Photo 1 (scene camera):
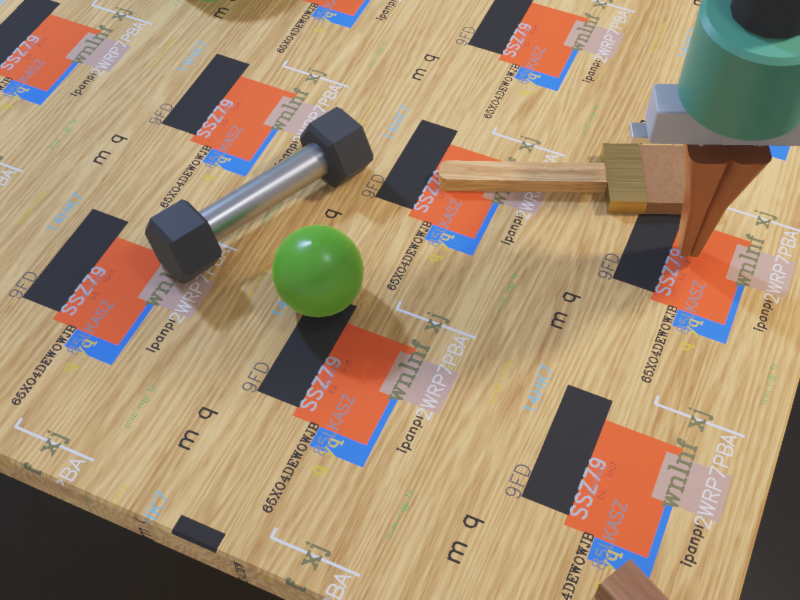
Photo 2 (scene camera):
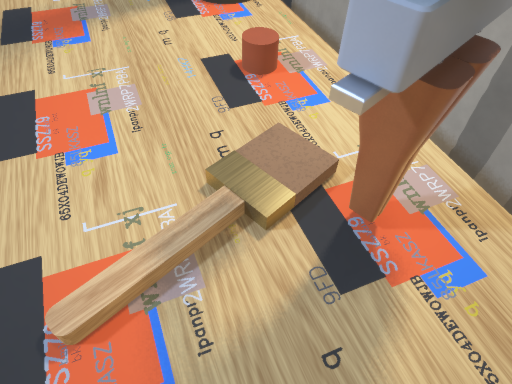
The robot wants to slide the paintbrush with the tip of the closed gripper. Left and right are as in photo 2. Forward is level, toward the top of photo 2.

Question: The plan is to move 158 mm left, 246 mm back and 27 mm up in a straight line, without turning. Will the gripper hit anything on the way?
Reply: Yes
